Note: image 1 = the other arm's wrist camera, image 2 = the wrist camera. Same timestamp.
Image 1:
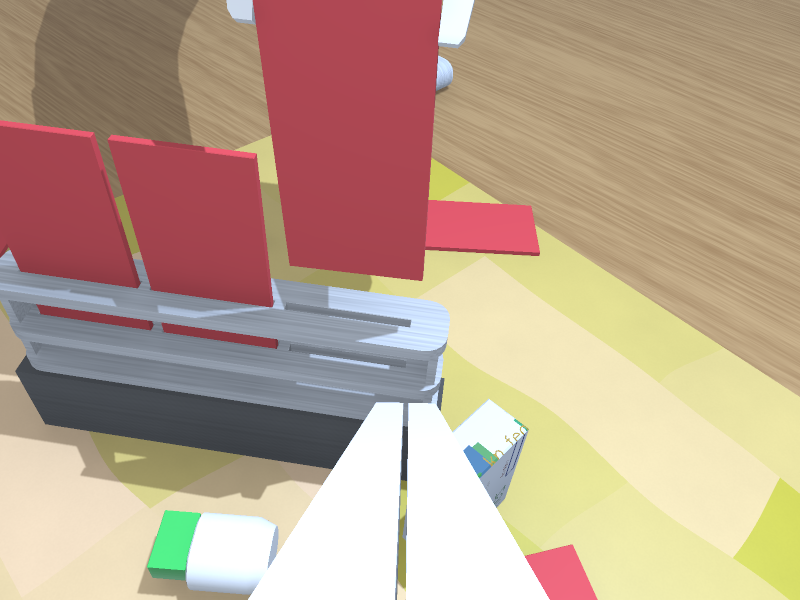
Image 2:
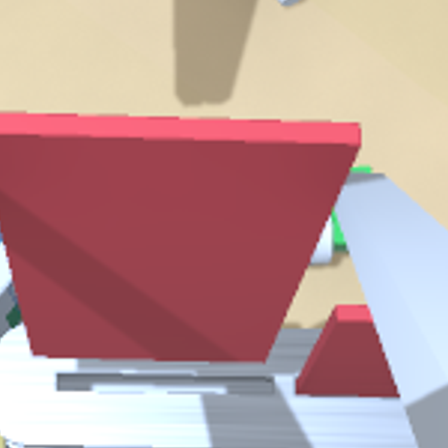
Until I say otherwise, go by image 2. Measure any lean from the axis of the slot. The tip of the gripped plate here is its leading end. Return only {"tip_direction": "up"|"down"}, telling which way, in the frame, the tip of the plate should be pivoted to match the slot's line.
{"tip_direction": "up"}
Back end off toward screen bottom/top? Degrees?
Toward screen top, 2°
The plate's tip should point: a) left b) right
b
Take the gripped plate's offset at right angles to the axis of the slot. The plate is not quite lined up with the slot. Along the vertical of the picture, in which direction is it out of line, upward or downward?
Upward
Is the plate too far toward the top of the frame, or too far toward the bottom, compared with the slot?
Too far toward the top
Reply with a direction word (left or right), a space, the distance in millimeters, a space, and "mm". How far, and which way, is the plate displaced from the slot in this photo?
left 2.8 mm
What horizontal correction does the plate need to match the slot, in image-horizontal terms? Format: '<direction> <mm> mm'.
right 2.8 mm
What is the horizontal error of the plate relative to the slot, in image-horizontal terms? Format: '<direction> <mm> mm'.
left 2.8 mm
